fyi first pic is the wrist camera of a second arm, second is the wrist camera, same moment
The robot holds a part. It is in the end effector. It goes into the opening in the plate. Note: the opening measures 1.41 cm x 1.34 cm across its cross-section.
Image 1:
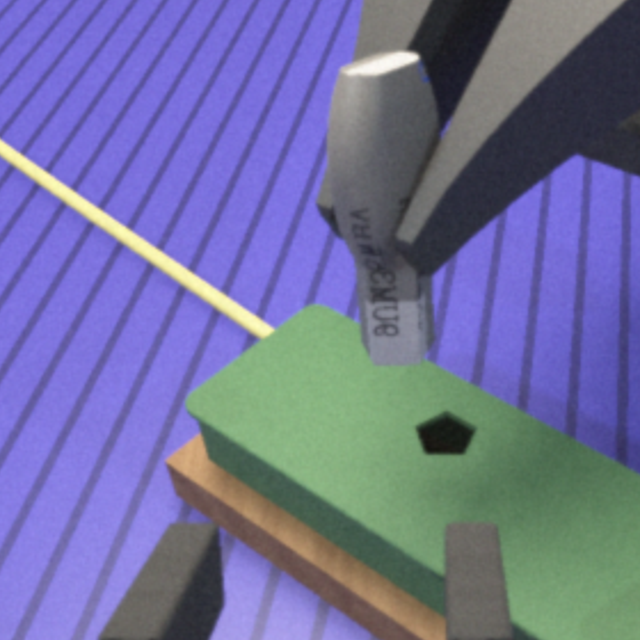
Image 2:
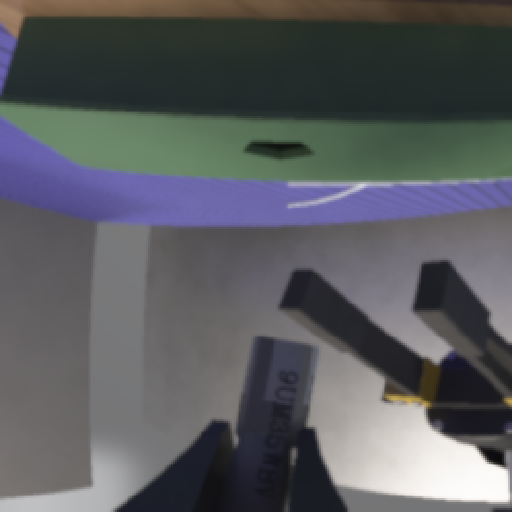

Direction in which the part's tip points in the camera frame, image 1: [0.03, 0.82, 0.58]

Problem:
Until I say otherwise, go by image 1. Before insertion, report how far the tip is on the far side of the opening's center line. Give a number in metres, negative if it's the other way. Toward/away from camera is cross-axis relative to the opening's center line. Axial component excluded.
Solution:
-0.0124

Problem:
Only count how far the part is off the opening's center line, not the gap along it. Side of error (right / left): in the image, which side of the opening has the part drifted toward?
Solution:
Left

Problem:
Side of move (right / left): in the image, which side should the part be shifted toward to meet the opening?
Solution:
Right
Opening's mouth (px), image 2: (278, 150)
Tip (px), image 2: (285, 340)
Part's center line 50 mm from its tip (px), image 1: (380, 71)
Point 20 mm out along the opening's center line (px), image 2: (274, 258)

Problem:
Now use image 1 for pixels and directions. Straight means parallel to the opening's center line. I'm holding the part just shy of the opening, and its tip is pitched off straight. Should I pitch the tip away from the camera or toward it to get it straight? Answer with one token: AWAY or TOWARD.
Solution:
AWAY

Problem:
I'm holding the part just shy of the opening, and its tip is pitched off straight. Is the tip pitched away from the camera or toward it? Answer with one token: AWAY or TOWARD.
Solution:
TOWARD
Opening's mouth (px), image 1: (445, 434)
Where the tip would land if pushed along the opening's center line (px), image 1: (406, 478)
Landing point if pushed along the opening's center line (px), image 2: (289, 168)
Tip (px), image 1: (398, 350)
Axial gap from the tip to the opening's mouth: 0.0370 m
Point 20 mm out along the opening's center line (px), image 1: (444, 368)

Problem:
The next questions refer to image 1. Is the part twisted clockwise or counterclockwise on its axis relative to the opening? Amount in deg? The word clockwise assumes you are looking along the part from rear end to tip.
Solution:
Counterclockwise, 3 deg

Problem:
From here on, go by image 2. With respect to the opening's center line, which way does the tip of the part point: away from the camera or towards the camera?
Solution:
Away

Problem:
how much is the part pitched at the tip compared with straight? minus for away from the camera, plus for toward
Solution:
-10°
